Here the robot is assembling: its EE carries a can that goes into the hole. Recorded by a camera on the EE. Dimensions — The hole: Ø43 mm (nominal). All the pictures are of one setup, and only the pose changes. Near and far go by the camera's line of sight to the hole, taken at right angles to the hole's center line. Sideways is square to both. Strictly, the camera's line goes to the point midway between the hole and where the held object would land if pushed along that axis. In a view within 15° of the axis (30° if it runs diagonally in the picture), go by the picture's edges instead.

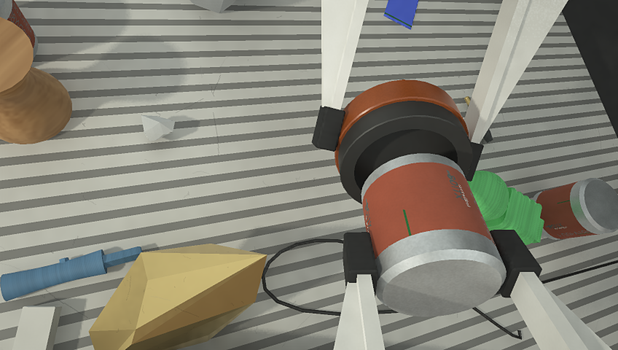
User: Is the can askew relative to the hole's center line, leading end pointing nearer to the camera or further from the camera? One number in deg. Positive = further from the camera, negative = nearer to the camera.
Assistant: 0
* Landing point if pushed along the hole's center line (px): (405, 167)

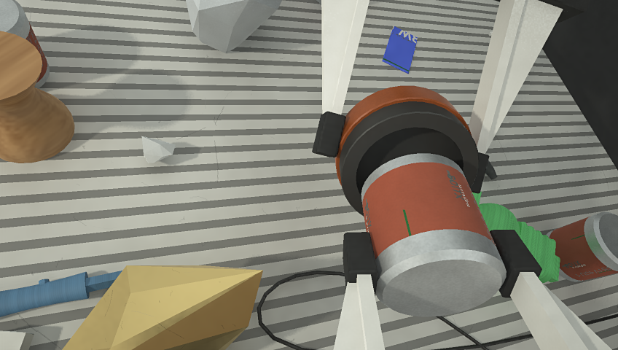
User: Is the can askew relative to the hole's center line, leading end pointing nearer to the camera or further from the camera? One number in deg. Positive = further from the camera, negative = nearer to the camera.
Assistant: -10
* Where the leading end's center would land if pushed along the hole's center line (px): (408, 180)

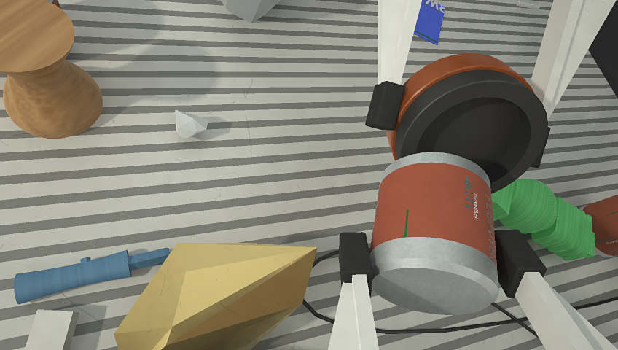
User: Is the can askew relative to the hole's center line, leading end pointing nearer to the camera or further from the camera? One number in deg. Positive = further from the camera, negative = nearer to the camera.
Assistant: -5
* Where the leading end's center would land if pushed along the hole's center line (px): (427, 171)

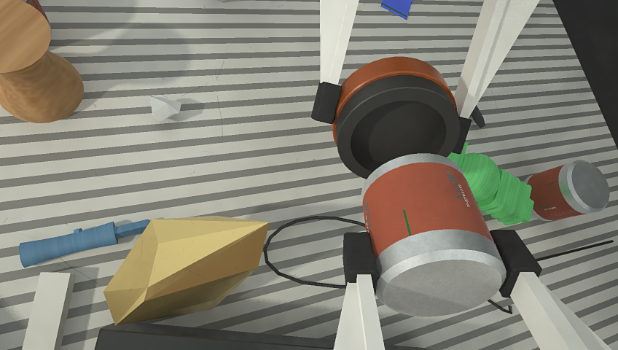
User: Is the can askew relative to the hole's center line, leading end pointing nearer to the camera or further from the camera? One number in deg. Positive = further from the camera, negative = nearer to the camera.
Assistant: 0
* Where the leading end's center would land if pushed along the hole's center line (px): (397, 140)

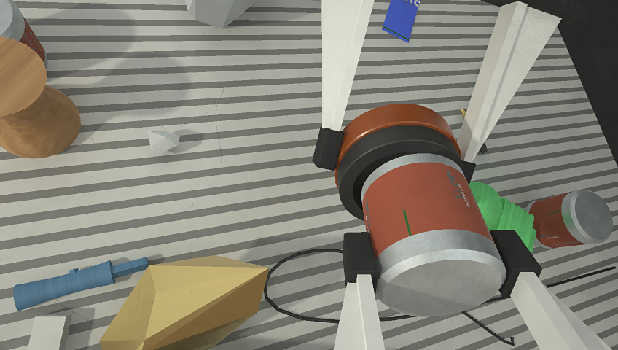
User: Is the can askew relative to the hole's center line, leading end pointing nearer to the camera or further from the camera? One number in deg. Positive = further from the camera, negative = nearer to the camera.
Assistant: 0
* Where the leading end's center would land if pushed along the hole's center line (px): (405, 167)

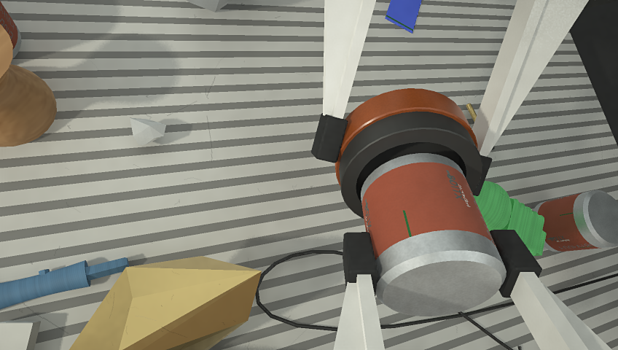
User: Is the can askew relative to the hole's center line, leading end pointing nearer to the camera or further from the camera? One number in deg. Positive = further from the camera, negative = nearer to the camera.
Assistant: -1
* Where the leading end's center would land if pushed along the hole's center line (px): (409, 185)

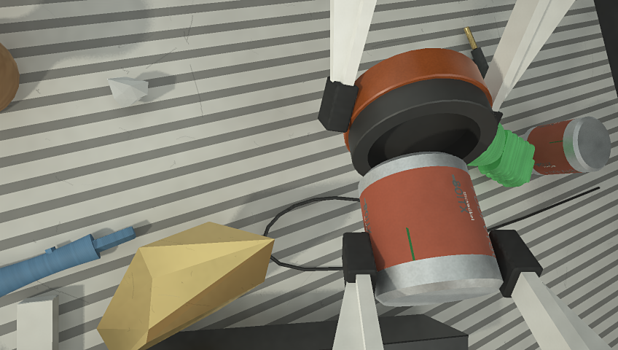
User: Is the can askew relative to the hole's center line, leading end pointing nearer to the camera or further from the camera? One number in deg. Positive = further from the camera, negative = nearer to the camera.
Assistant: -4
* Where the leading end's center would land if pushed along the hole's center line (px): (403, 153)

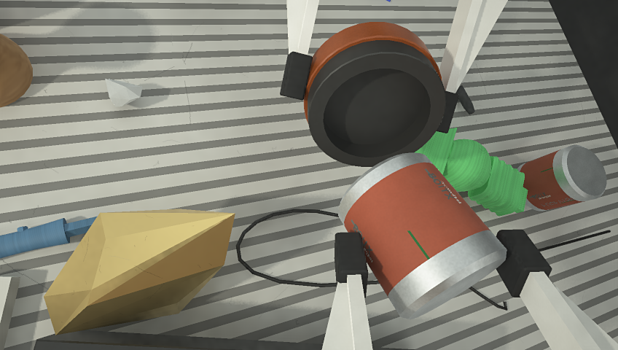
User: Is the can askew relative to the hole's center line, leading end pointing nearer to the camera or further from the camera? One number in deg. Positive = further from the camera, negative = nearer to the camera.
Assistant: -18
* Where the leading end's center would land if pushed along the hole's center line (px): (370, 145)
